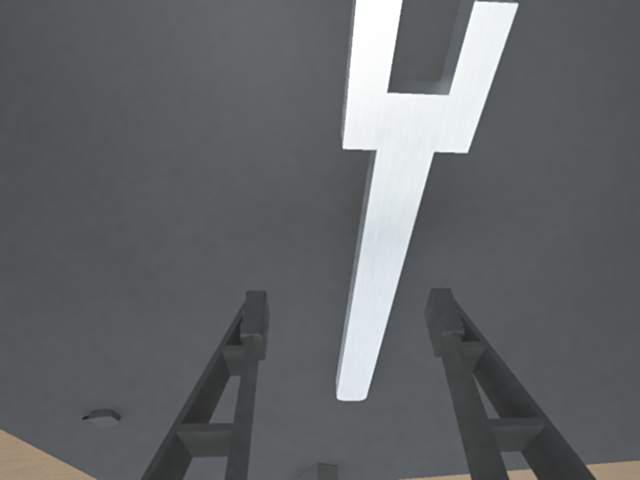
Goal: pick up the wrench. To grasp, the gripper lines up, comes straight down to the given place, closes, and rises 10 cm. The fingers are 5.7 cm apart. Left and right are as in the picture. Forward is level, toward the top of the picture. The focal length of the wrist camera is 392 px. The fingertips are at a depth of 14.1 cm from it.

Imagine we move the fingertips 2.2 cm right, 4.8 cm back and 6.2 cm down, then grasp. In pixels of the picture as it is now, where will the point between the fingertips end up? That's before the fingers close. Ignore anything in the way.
(374, 265)

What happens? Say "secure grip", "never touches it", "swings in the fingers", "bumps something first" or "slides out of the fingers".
secure grip

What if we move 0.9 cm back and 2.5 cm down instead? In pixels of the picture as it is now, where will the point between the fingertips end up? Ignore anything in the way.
(342, 268)

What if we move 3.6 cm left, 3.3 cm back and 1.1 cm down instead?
(259, 329)
